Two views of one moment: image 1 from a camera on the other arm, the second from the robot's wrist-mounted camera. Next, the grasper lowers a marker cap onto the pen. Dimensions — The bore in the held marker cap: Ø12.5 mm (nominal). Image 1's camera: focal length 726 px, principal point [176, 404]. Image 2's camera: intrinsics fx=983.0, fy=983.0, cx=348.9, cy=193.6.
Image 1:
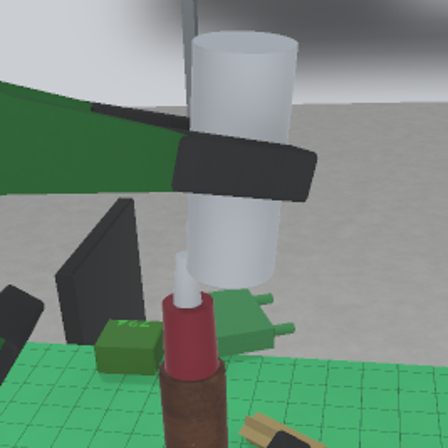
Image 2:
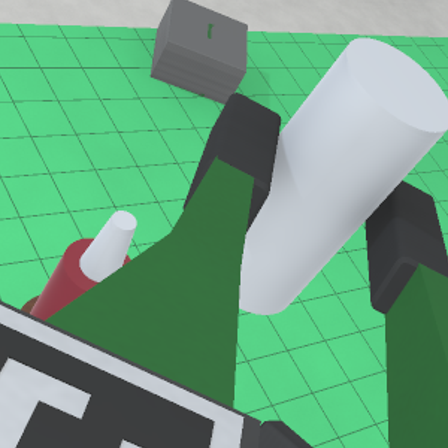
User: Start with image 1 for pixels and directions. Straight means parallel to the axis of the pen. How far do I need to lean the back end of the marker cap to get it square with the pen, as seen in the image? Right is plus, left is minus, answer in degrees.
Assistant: -5°
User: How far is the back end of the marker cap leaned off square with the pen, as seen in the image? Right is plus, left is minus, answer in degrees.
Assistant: 5°
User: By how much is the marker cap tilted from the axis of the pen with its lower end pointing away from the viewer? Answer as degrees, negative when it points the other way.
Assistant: +3
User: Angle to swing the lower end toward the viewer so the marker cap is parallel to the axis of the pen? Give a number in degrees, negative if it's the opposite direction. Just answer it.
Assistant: +3
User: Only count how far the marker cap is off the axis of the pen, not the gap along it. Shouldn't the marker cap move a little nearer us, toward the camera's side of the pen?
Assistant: No
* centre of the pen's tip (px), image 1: [184, 254]
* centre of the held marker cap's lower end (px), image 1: [229, 269]
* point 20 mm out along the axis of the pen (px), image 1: [178, 153]
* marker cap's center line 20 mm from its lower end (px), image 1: [237, 157]
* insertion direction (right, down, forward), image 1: [0.07, 0.82, 0.57]
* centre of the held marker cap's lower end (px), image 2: [245, 269]
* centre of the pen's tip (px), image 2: [124, 220]
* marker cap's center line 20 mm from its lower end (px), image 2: [322, 177]
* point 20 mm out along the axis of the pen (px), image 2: [178, 120]
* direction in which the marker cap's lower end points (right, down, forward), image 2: [-0.56, 0.64, 0.53]
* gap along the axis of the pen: 3 mm
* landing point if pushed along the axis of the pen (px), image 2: [235, 284]
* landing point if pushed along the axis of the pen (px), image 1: [230, 286]
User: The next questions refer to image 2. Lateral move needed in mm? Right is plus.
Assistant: -18 mm
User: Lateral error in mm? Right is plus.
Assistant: 18 mm
